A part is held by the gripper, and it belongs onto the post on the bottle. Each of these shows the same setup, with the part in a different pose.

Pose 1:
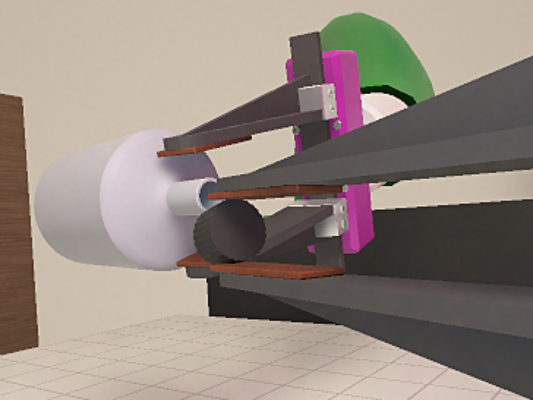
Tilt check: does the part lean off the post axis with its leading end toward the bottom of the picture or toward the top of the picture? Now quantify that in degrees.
down, 12°

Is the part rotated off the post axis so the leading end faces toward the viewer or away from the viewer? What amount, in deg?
away, 10°
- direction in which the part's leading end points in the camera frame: [-0.47, 0.19, 0.86]

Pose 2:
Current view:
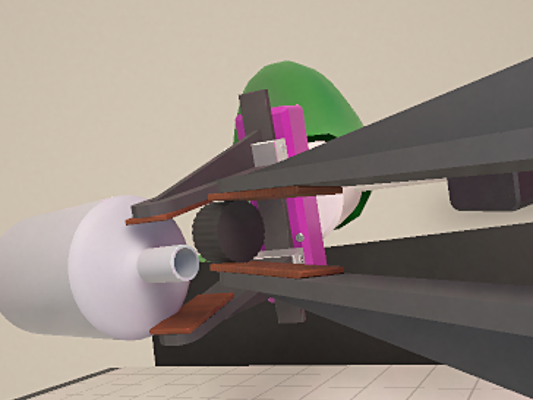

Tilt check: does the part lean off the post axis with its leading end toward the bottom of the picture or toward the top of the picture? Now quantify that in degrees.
up, 3°

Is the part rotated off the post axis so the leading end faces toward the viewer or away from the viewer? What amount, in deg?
away, 6°
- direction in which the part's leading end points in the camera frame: [-0.66, 0.02, 0.75]

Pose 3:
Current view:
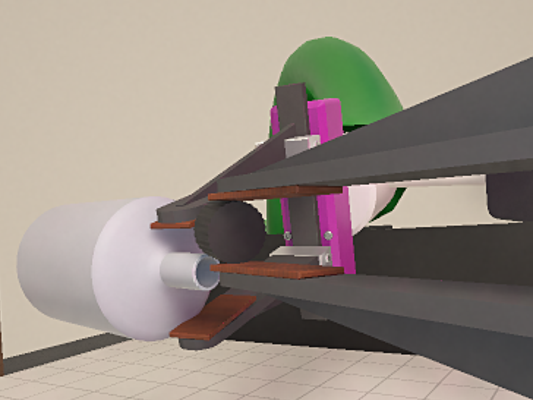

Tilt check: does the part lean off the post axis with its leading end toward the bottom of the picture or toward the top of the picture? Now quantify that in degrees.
up, 7°

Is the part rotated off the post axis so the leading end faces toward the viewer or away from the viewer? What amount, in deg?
away, 18°
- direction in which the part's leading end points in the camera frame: [-0.42, -0.12, 0.90]

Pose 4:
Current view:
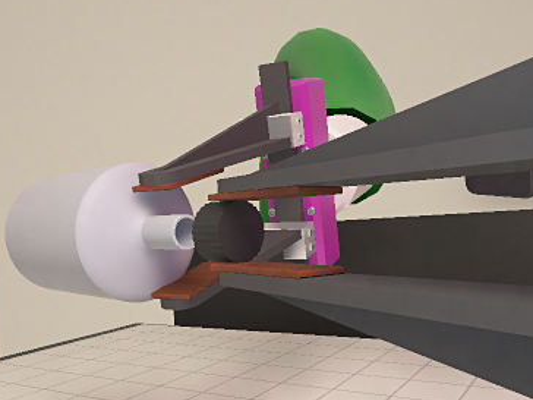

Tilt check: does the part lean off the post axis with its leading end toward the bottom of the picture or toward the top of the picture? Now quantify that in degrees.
0°

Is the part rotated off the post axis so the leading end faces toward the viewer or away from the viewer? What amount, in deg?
0°
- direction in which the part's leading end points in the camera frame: [-0.69, 0.00, 0.73]

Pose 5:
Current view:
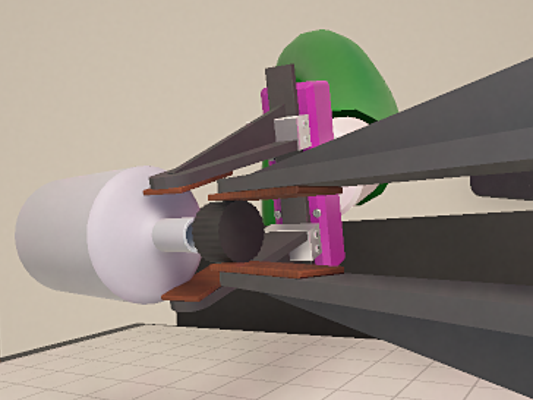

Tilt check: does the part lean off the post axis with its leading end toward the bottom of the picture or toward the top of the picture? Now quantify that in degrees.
down, 1°

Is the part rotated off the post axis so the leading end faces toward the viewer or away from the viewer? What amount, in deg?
0°
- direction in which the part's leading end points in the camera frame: [-0.69, 0.01, 0.72]

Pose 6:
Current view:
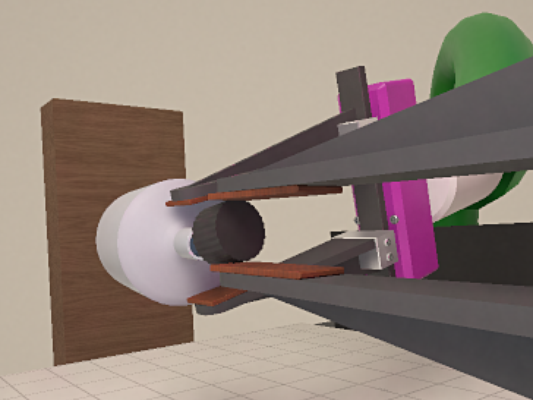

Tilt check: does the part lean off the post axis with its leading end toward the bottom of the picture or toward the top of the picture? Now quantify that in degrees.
down, 12°

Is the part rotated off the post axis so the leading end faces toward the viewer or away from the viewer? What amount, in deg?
toward, 17°
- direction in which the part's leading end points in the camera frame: [-0.63, 0.17, 0.76]

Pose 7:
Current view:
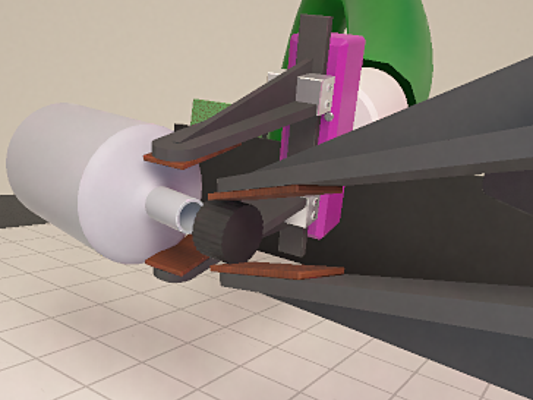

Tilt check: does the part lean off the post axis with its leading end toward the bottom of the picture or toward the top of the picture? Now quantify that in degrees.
down, 3°

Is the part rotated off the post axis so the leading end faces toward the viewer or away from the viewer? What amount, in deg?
toward, 6°
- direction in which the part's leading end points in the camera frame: [-0.75, -0.26, 0.60]

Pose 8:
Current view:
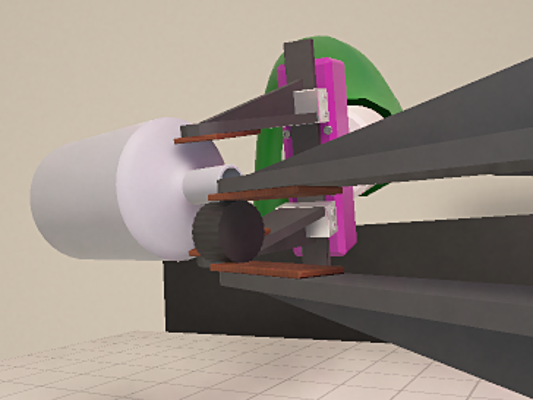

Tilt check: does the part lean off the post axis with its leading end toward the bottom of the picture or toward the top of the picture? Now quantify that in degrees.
up, 1°

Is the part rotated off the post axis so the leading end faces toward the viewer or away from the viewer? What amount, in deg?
away, 2°
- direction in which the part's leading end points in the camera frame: [-0.69, 0.00, 0.73]
